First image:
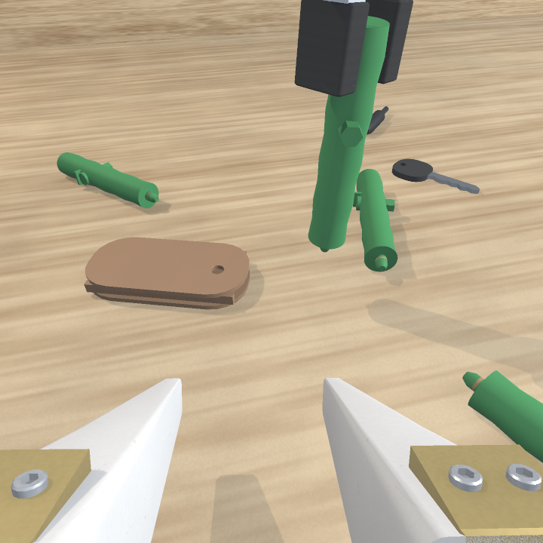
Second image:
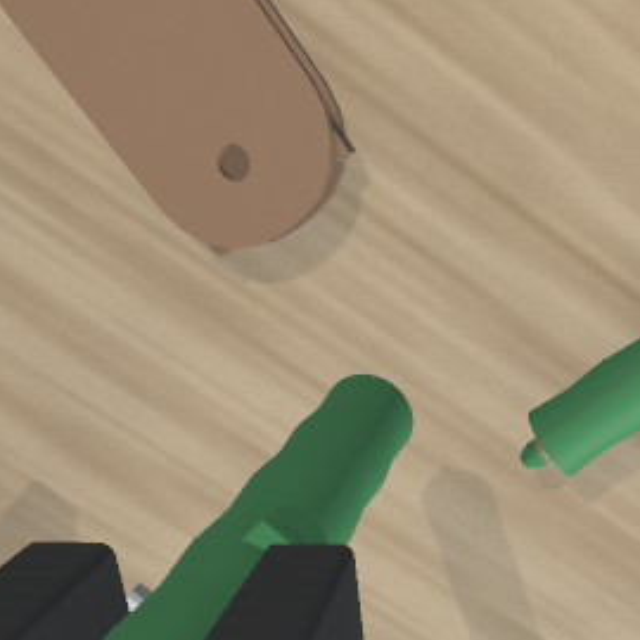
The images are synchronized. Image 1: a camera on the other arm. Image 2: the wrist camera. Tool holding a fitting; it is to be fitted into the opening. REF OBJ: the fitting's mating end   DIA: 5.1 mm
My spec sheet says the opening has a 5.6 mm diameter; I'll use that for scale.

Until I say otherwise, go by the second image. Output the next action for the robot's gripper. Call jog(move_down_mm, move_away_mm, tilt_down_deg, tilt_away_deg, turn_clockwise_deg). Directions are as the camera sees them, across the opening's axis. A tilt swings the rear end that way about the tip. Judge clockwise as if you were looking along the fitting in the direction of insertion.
jog(-42.5, 10.9, -5, -1, 0)
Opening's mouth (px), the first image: (217, 269)
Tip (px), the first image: (324, 249)
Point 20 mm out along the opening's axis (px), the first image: (212, 230)
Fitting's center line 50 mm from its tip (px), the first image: (346, 126)
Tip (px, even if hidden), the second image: (379, 403)
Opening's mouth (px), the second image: (233, 162)
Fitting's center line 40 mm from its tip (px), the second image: (294, 518)
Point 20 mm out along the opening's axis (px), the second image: (171, 163)
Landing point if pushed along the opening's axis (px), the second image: (400, 381)
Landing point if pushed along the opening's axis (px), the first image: (322, 276)
